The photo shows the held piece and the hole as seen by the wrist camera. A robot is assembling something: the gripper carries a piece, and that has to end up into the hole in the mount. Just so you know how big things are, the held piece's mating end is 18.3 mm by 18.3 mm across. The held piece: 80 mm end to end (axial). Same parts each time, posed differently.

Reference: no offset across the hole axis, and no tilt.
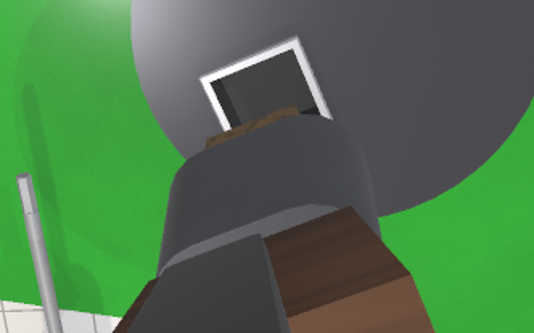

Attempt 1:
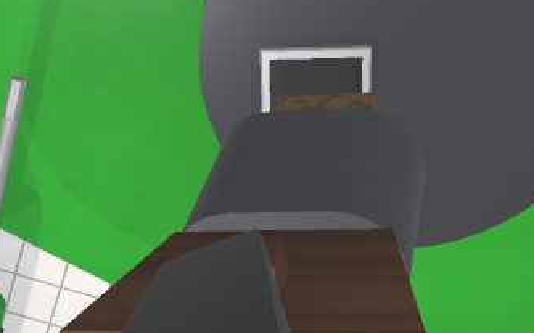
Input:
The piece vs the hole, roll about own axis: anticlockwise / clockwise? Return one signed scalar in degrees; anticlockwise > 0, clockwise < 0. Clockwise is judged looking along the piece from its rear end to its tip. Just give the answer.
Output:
6
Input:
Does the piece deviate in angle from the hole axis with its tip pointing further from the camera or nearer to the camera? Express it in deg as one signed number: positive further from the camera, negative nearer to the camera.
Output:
-2
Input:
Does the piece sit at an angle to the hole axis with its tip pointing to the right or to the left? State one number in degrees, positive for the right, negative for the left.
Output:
11
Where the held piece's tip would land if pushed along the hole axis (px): (325, 89)

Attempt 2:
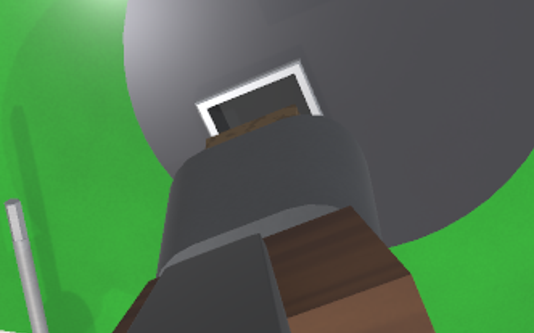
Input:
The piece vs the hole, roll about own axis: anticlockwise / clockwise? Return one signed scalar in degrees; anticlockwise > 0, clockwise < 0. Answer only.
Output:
0
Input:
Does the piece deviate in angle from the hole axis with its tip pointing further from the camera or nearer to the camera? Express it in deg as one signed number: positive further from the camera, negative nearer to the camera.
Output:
0
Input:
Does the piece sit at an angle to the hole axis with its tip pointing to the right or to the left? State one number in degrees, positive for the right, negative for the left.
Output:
0
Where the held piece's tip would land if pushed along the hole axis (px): (268, 131)

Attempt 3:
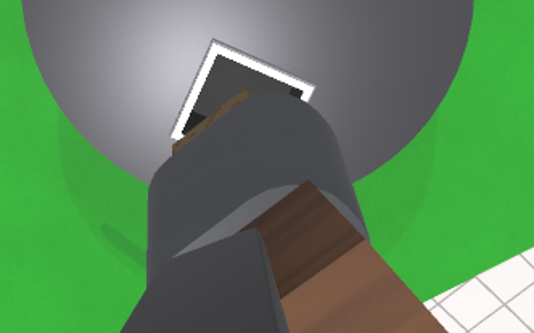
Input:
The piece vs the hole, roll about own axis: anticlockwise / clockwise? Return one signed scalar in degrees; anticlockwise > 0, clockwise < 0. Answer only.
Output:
-27
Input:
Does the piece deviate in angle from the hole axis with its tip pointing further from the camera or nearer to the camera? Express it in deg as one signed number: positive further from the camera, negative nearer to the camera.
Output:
0
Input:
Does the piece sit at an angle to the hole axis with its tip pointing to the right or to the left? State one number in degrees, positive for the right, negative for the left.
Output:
-5
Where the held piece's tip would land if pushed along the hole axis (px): (241, 113)

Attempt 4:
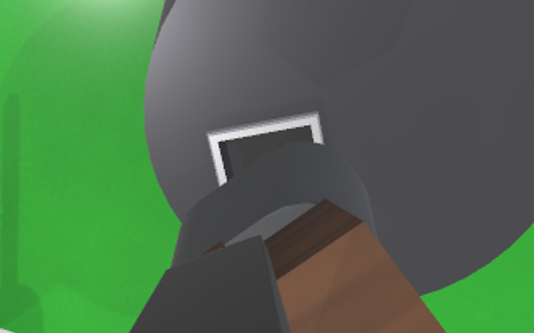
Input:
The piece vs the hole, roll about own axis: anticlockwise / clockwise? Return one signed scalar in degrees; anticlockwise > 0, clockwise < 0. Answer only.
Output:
26
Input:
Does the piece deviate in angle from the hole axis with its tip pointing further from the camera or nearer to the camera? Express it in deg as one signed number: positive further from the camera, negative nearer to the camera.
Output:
8
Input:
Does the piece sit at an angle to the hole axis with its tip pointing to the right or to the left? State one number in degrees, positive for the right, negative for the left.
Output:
1
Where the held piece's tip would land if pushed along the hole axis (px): (273, 177)

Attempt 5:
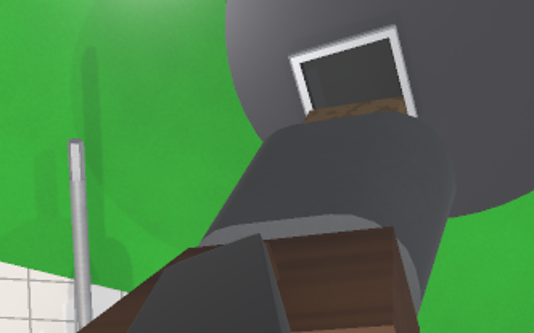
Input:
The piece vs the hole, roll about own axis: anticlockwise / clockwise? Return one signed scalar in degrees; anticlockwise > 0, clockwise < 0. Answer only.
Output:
0
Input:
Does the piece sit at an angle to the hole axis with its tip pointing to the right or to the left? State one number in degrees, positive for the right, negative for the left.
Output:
18
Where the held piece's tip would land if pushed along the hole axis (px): (355, 91)

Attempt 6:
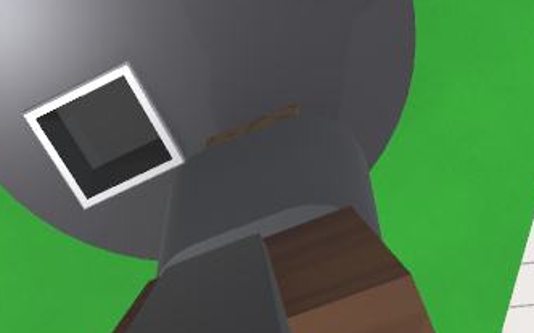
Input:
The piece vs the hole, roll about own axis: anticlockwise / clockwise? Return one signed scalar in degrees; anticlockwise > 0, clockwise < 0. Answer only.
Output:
-3
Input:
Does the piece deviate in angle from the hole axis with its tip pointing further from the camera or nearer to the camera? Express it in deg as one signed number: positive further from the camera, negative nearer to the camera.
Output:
0
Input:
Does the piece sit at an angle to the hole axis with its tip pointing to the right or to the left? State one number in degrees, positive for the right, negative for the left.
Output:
2
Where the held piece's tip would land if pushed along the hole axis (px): (268, 158)
